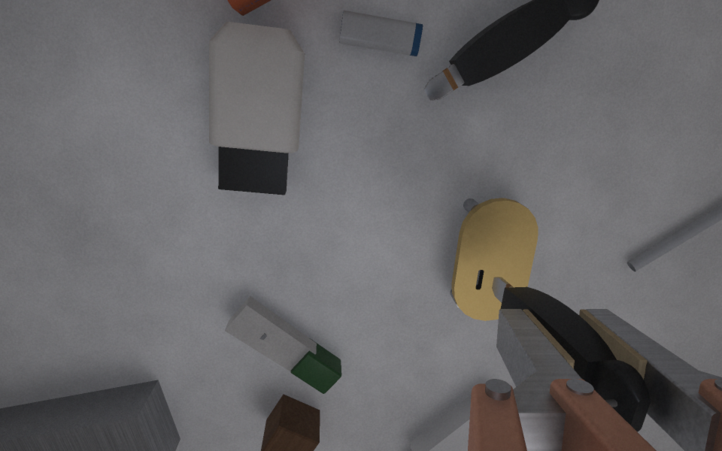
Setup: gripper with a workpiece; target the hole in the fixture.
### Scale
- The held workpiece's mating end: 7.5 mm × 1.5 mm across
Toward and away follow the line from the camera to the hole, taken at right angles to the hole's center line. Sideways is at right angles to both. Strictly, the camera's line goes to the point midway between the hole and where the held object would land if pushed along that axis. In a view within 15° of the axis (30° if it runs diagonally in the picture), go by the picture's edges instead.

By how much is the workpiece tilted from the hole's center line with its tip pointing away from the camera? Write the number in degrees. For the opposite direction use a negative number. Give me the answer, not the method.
-6

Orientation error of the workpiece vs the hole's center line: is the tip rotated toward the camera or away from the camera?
toward

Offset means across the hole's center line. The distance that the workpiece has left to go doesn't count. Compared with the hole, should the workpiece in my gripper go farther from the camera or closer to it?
It should go farther from the camera.

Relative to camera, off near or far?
Near

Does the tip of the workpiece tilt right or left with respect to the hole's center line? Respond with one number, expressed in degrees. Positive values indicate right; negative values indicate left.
-5

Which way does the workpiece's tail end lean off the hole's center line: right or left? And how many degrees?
5° right
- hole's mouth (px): (479, 279)
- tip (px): (493, 282)
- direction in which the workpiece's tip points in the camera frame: [-0.21, -0.33, 0.92]
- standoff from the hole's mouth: 12 mm
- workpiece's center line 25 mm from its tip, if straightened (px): (524, 320)
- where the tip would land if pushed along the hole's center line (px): (482, 268)
